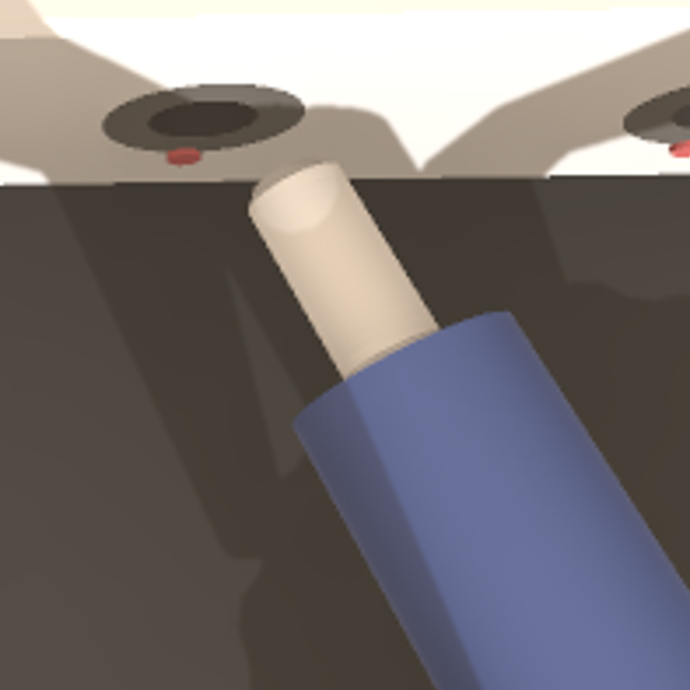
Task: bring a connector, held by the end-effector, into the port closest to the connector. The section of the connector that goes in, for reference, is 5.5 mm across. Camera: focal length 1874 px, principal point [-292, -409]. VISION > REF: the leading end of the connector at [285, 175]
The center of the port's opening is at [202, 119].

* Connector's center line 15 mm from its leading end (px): [448, 449]
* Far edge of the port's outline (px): [206, 136]
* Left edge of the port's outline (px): [147, 124]
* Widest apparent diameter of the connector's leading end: 71 px
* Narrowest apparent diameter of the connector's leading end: 18 px
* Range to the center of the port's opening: 11.3 cm
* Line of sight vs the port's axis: 71.4°
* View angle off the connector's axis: 76.3°
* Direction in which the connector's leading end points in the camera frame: [-0.36, -0.72, 0.59]
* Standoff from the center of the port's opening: 4 mm
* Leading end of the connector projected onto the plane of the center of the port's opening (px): [272, 107]
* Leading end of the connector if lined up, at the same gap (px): [213, 186]
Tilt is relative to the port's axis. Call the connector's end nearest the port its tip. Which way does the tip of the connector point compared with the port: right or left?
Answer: Left
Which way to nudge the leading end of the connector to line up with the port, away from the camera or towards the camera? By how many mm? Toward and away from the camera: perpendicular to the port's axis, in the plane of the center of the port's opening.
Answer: 1 mm away
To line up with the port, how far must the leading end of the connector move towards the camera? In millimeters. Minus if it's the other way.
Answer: -1
